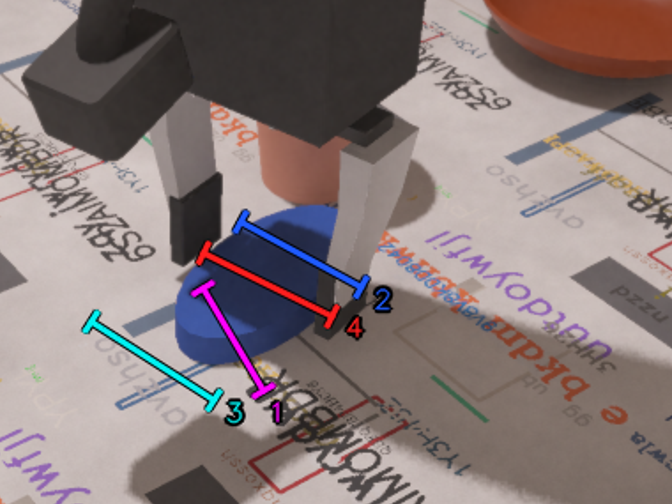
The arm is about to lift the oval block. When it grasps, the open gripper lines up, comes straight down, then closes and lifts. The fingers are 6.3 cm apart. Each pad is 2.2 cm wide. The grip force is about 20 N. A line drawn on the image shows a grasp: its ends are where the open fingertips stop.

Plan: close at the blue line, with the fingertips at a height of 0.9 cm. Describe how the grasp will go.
It's held firmly, and lifts cleanly.
